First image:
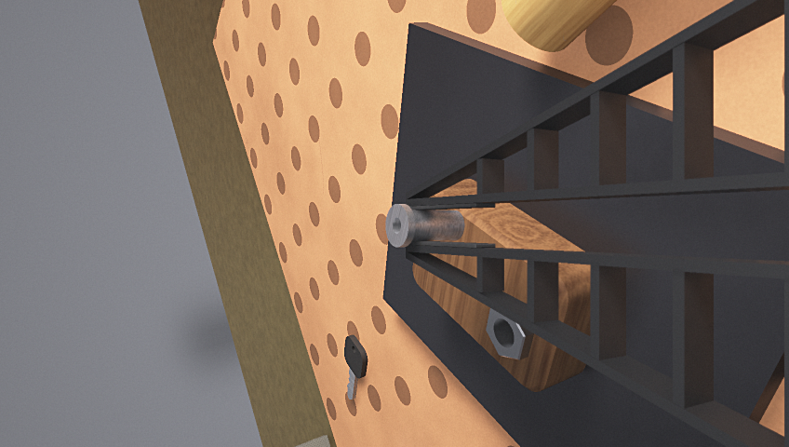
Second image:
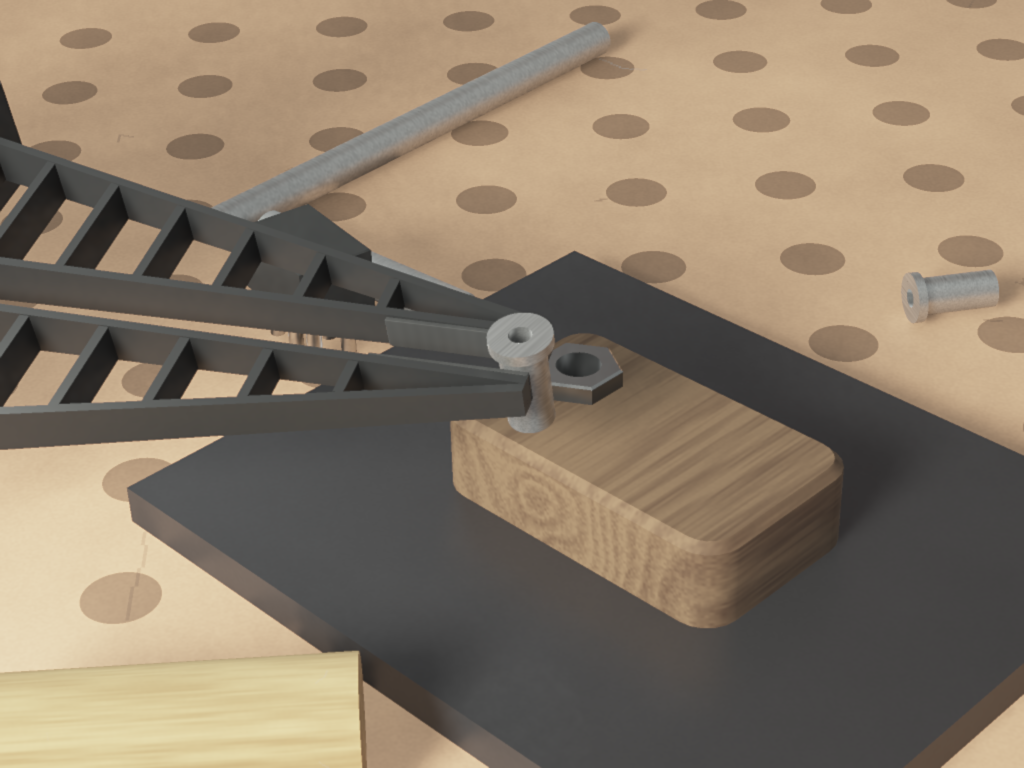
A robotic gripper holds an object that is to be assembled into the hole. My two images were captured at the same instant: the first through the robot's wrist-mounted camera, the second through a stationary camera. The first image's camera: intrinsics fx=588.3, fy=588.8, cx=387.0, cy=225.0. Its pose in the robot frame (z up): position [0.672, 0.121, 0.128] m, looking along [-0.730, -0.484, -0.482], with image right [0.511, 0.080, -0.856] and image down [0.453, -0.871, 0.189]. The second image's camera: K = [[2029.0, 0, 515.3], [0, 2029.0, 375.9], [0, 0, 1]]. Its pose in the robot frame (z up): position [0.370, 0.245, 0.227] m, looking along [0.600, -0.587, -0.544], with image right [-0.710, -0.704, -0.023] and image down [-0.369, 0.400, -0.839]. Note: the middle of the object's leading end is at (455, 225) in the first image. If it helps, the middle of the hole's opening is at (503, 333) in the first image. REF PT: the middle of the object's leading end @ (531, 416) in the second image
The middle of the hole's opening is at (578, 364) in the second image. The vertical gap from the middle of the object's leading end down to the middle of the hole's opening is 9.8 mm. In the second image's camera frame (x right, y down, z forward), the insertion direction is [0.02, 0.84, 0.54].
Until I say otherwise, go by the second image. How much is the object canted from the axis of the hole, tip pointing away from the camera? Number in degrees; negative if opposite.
10
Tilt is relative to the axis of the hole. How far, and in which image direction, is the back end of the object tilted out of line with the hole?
5° to the left
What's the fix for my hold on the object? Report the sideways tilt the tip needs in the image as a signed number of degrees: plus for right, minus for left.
-5°
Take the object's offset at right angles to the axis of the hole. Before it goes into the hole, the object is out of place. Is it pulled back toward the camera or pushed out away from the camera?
Pulled back
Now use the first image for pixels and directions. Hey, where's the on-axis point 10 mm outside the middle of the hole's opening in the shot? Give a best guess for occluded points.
(475, 343)
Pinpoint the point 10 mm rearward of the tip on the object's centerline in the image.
(423, 225)
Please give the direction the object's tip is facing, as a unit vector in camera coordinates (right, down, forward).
[0.86, 0.00, 0.52]
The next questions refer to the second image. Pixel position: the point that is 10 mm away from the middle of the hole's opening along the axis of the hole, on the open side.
(578, 317)
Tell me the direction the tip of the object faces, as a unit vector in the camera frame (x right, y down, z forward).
[0.11, 0.73, 0.68]
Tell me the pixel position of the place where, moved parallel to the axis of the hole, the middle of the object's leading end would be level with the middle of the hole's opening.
(532, 464)
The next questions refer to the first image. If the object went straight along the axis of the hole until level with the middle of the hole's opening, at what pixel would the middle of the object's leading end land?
(483, 218)
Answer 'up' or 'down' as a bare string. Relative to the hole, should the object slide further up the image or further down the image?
down
